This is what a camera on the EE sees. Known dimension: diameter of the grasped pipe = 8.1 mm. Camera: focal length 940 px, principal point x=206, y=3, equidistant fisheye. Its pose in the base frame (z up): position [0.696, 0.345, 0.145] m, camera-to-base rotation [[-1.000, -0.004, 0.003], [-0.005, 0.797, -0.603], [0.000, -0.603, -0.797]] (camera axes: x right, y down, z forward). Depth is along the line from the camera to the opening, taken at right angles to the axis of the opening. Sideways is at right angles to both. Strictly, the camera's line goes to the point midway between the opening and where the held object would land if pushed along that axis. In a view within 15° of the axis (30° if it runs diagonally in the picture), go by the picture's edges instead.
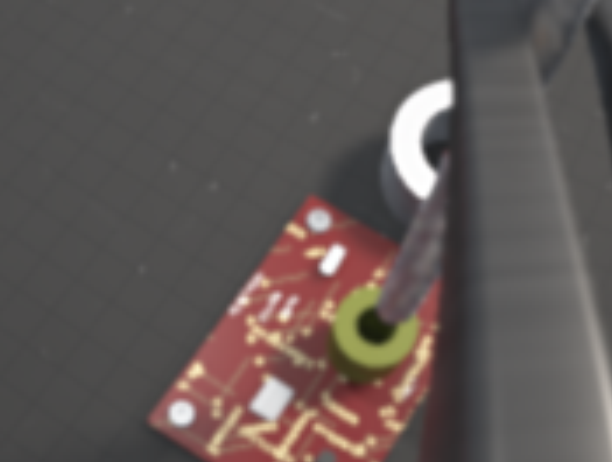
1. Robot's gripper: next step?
Shift the grasped pipe 0.0016 m left and 0.0025 m away from the camera. Then slide it straight in.
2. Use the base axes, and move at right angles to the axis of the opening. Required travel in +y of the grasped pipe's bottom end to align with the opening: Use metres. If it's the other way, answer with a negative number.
-0.0030
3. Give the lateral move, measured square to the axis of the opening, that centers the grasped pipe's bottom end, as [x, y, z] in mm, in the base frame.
[0.1, -3.0, 0.0]
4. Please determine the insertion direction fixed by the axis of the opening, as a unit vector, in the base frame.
[0.00, 0.00, -1.00]
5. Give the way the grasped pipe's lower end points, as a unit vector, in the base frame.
[0.00, 0.00, -1.00]
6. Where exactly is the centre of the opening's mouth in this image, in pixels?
x=376, y=325
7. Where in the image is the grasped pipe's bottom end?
x=396, y=304
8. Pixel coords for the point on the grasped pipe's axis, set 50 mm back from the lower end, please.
x=456, y=193
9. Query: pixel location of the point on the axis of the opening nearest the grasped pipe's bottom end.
x=395, y=290
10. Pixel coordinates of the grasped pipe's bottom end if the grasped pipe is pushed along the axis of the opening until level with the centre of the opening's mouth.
x=377, y=338
